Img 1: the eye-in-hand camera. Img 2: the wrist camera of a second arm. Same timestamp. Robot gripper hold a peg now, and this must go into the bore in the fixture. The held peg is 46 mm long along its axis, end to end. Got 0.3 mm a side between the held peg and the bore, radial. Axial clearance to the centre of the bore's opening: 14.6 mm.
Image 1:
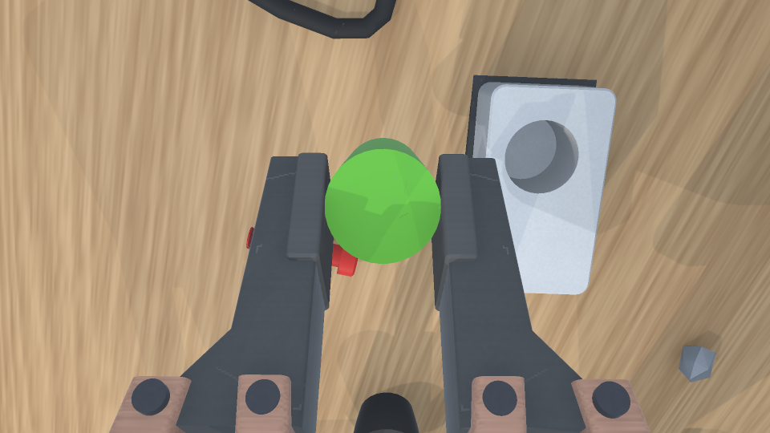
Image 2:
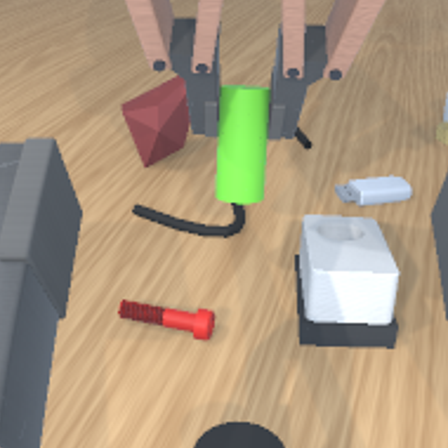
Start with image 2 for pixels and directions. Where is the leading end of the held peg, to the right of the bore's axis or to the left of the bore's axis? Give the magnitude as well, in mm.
44.3 mm left
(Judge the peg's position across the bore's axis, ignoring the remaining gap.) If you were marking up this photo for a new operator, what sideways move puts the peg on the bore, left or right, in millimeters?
Right, 44.3 mm
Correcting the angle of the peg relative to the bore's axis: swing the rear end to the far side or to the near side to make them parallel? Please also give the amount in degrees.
5° to the near side
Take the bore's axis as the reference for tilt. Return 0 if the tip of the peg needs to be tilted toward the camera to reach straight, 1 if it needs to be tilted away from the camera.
1
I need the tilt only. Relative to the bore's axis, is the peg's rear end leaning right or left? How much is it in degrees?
1° left
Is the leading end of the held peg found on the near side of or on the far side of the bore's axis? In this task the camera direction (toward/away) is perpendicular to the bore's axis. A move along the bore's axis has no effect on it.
near side
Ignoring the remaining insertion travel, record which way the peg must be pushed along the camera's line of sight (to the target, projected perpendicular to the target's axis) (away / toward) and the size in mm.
Away, 7.6 mm
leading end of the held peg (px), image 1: x=383, y=177
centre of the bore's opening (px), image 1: x=541, y=157
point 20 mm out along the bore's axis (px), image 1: x=564, y=170
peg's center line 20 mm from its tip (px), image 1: x=383, y=187
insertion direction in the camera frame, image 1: [0.00, -0.27, 0.96]
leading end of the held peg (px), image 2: x=239, y=197
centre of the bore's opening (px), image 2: x=340, y=231
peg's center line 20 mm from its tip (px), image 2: x=241, y=150
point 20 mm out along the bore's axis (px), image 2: x=345, y=188
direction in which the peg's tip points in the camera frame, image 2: [-0.06, 0.96, 0.26]
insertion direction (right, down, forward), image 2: [-0.06, 0.94, 0.35]
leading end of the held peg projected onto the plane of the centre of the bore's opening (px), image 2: x=238, y=229
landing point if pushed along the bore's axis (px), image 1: x=383, y=167
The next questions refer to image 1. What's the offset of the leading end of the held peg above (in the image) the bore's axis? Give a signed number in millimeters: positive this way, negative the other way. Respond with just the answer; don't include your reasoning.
-2.8
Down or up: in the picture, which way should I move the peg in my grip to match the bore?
up
